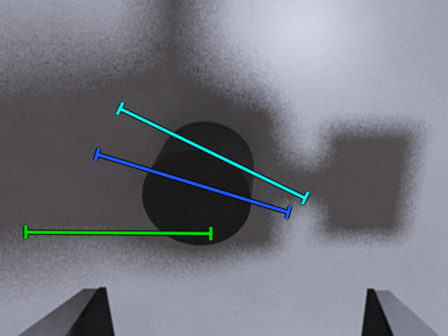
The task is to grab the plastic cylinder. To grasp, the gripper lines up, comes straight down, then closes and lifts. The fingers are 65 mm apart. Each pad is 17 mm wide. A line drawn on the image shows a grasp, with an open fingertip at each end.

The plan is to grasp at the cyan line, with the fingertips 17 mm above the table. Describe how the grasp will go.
It's held firmly, and lifts cleanly.
